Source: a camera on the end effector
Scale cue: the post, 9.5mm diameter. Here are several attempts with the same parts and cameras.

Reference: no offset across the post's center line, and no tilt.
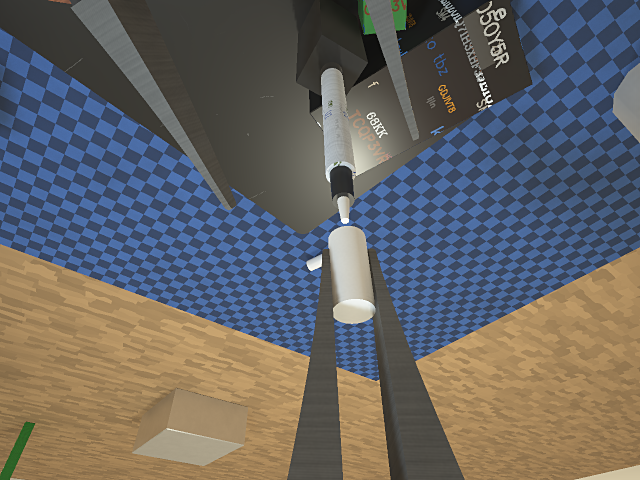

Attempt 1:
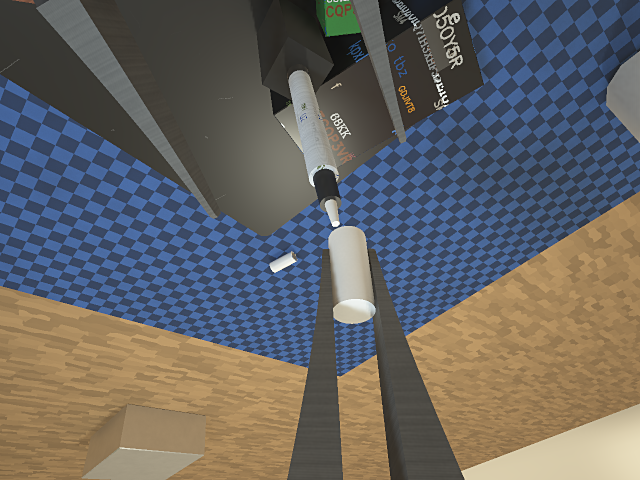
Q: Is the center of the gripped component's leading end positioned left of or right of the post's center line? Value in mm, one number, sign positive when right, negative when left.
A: 2.5

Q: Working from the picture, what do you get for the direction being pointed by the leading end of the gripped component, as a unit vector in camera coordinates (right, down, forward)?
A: [-0.02, -0.72, 0.70]

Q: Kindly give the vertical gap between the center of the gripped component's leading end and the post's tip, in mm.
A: 9.8 mm

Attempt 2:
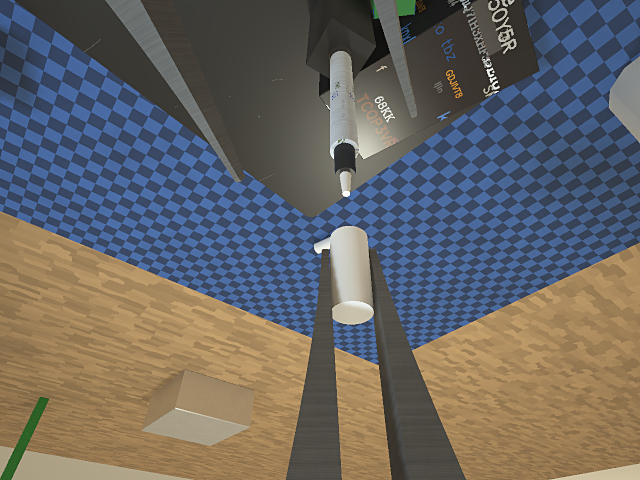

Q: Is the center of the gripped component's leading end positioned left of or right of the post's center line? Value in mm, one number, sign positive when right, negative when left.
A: 0.2

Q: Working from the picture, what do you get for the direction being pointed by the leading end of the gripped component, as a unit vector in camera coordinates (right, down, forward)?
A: [0.02, -0.74, 0.67]

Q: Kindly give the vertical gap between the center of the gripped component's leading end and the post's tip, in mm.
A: 23.7 mm

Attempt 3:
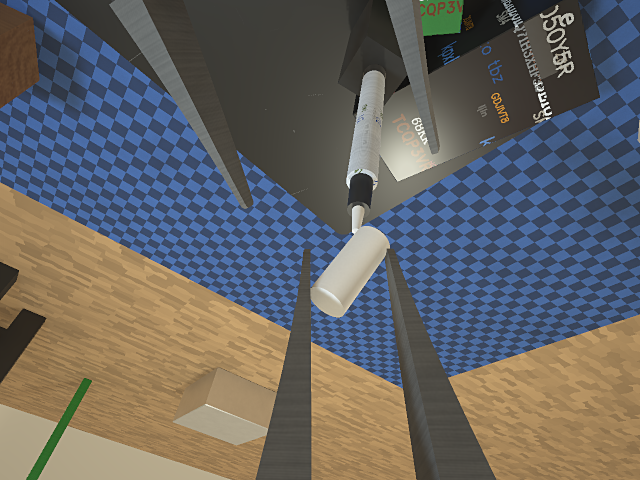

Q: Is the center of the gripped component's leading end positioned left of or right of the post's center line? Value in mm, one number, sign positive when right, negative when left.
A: 6.4

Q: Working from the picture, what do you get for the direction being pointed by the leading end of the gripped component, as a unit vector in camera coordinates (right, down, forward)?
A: [0.55, -0.62, 0.56]

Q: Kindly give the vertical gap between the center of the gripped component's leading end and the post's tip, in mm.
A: 3.2 mm

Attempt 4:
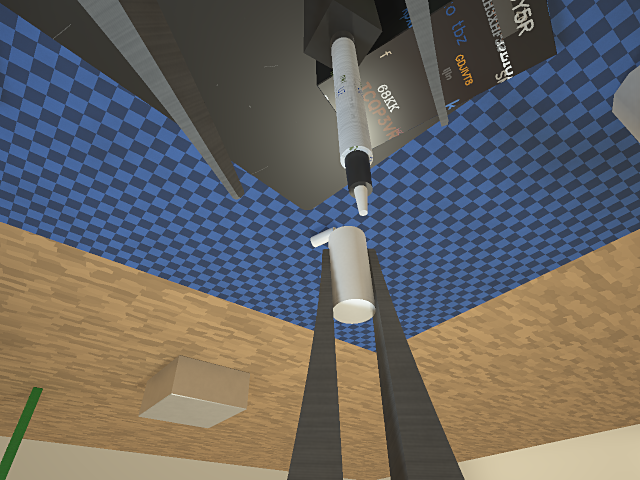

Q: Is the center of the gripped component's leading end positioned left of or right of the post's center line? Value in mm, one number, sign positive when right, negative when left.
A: -6.6

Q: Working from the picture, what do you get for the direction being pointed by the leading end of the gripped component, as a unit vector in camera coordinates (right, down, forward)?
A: [-0.02, -0.72, 0.70]

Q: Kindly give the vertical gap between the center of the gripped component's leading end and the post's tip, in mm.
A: 3.6 mm

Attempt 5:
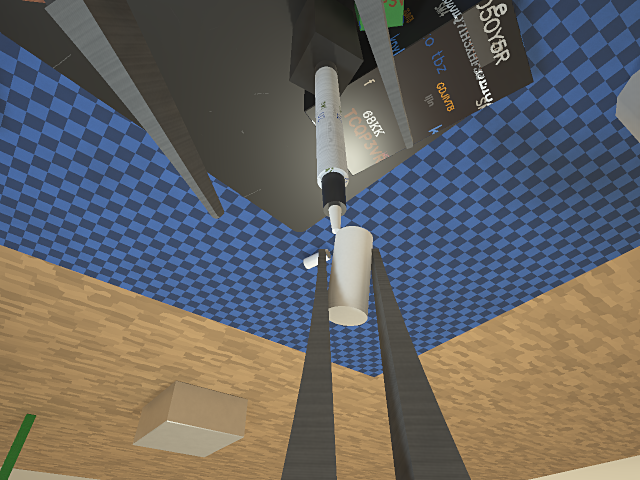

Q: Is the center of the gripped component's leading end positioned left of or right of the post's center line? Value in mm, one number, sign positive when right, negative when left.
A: 6.0

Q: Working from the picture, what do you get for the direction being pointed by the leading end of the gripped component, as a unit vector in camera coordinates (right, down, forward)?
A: [0.13, -0.79, 0.59]

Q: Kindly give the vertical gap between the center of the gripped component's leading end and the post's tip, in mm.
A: 2.5 mm

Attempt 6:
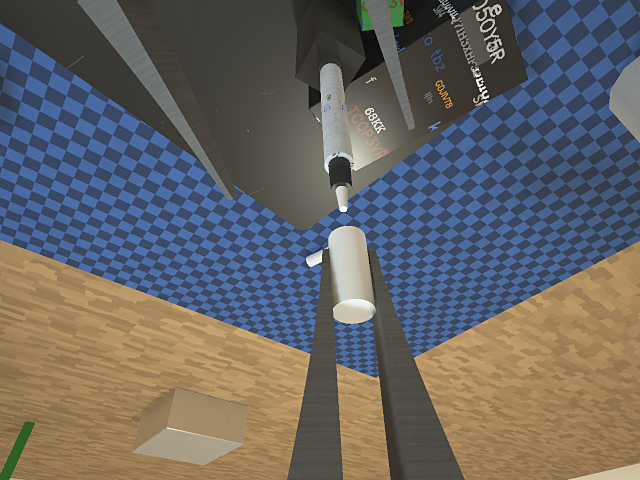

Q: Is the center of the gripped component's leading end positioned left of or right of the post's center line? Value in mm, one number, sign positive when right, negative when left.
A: 0.2

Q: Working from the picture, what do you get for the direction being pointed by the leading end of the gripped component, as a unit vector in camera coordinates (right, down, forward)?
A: [-0.02, -0.72, 0.70]

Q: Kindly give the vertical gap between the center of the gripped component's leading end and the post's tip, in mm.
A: 15.4 mm

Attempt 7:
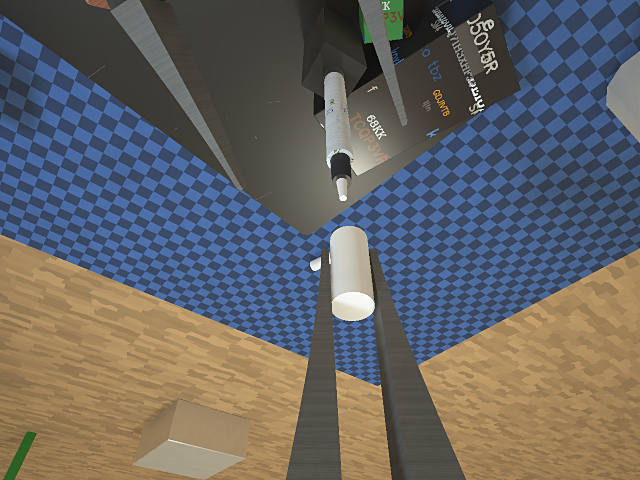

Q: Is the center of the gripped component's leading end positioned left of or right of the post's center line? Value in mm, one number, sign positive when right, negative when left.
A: 0.9

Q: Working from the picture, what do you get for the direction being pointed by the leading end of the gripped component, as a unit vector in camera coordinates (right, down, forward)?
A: [0.02, -0.65, 0.76]

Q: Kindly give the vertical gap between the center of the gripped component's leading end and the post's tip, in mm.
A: 30.0 mm
